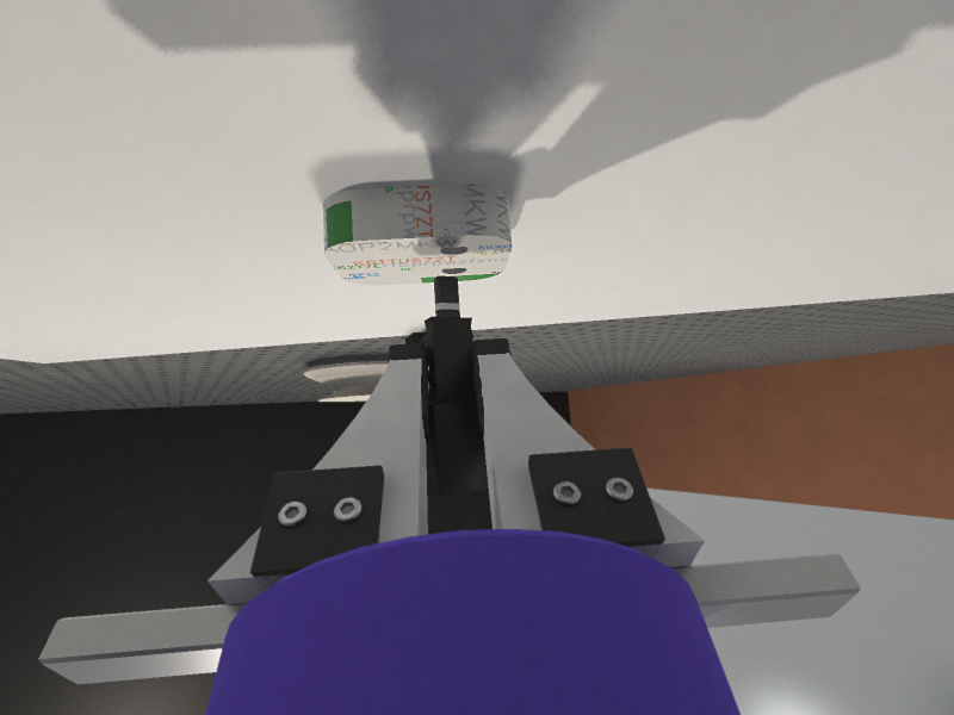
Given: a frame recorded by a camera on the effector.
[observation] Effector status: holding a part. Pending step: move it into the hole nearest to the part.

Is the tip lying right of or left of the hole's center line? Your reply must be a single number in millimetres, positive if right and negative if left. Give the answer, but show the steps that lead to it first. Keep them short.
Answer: Tip at [445, 278], hole at [454, 250]
Gap along the axis ≈ 5.7 mm
Pushed straight in, it lands at [444, 254]
Its miss has a component of 10.4 px left
Scale that way ≈ 4.34 px/mm
Offset = 10.4 / 4.34 = 2.4 mm
So: -2.4
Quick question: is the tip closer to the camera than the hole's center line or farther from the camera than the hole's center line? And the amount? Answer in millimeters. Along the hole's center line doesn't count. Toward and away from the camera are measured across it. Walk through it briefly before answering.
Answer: Tip at [445, 278], hole at [454, 250]
Gap along the axis ≈ 5.7 mm
Pushed straight in, it lands at [444, 254]
Its miss has a component of 3.6 px farther from the camera
Scale that way ≈ 1.4 px/mm
Offset = 3.6 / 1.4 = 2.6 mm
So: 2.6 mm farther
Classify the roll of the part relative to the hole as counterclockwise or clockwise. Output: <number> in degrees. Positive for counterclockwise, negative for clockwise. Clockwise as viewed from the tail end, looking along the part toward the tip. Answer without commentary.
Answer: -23
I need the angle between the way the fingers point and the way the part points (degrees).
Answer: 40
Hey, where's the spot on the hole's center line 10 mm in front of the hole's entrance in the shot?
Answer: [457, 292]
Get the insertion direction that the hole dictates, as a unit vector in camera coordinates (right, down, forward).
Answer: [-0.07, -0.99, 0.12]
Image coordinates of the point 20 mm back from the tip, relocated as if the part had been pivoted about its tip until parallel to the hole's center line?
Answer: [450, 363]
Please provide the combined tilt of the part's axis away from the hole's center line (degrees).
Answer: 0
